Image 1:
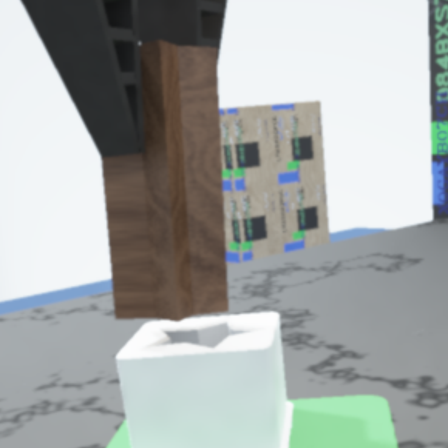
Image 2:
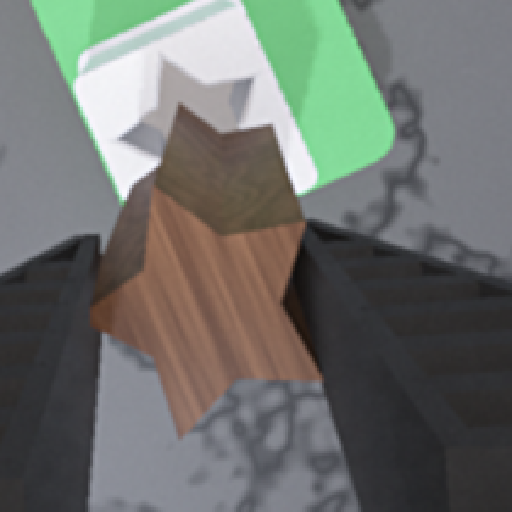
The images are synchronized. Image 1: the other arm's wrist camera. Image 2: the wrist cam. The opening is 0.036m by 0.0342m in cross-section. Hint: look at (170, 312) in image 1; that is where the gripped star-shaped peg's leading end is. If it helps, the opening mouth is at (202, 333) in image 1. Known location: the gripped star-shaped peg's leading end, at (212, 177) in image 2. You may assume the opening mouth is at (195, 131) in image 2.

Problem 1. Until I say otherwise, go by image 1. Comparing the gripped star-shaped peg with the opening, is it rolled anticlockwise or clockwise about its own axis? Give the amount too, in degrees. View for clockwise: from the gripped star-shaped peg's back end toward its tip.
0 degrees
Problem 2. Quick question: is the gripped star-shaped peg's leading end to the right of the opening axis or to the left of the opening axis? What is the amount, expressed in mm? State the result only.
left, 9.0 mm
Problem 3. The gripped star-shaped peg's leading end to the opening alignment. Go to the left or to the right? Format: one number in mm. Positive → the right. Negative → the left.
9.0
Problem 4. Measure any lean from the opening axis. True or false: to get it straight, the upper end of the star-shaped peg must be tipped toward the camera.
True
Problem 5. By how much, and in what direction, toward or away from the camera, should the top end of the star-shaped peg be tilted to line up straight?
2° toward the camera
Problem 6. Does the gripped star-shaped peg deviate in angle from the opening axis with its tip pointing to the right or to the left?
left
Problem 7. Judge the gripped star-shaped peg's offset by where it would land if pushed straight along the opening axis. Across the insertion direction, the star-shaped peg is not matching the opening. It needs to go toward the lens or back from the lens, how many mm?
Toward the lens, 2.3 mm.
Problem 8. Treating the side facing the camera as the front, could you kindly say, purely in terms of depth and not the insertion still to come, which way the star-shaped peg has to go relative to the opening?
Toward the front
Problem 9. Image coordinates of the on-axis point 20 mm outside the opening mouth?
(194, 270)
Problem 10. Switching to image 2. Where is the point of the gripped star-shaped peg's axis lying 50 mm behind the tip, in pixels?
(209, 248)
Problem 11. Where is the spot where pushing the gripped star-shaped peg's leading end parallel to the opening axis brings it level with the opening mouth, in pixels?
(210, 168)
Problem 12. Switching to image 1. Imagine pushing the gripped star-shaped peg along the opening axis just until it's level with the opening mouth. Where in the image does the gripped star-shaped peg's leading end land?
(173, 335)
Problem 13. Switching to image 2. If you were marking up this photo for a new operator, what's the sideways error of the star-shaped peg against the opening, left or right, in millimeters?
Right, 3.4 mm
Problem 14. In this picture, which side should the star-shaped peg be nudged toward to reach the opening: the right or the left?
It should be nudged toward the left.
